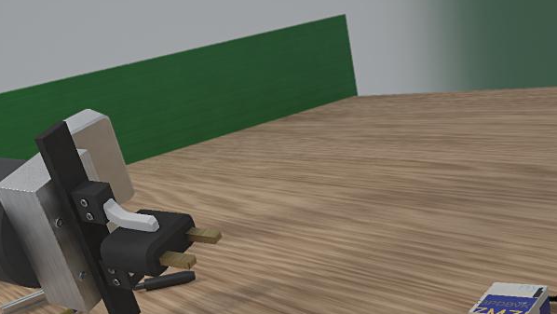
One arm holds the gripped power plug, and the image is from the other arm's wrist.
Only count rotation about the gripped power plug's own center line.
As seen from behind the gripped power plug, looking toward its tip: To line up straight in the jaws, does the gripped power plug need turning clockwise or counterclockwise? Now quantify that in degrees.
Clockwise, 5°
